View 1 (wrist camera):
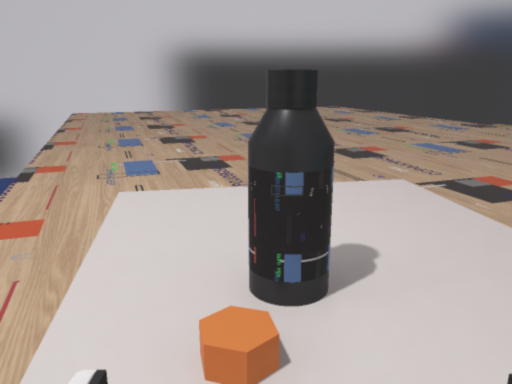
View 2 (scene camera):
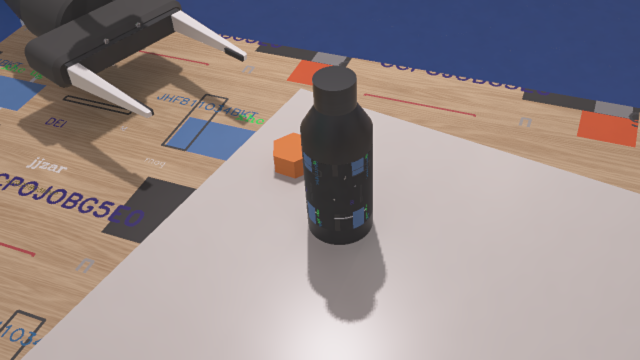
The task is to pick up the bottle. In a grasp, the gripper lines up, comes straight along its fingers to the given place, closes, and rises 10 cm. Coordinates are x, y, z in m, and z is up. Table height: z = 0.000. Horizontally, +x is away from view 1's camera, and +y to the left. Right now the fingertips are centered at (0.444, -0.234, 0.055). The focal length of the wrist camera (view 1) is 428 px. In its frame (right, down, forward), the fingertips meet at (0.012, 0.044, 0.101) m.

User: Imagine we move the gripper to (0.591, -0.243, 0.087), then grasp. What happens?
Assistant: It's held firmly, and lifts cleanly.

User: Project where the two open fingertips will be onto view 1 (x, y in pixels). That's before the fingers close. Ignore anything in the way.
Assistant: (209, 148) and (381, 148)

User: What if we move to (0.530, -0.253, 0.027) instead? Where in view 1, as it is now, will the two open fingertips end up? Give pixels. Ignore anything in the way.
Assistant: (221, 301) and (432, 303)

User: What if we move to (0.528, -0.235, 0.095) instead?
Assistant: (171, 152) and (405, 152)

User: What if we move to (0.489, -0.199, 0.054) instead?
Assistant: (49, 290) and (327, 292)
